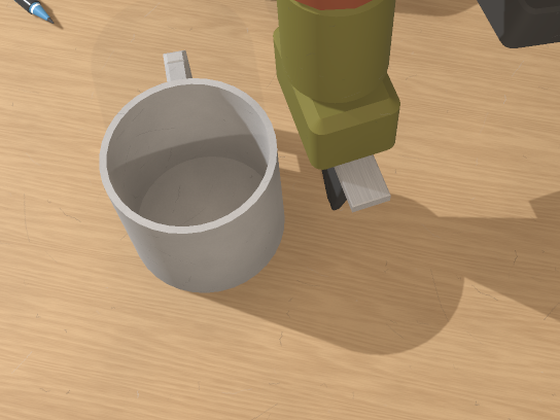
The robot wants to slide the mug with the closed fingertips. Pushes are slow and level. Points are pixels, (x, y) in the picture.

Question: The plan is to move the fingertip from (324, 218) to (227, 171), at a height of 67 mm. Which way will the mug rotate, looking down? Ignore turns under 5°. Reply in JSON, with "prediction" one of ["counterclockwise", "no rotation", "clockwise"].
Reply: {"prediction": "no rotation"}
